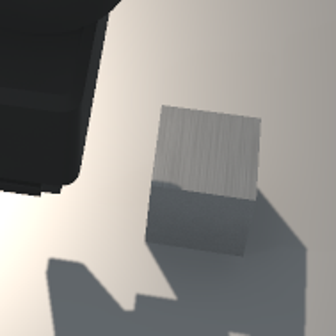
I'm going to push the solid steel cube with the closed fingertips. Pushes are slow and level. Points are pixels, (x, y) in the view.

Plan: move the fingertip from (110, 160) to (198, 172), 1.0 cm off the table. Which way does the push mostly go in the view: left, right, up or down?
right

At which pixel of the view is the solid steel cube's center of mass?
(202, 180)

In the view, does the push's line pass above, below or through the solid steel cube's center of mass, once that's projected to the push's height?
Above it

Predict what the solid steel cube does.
It slides, and turns clockwise by about 20° (seen from above).
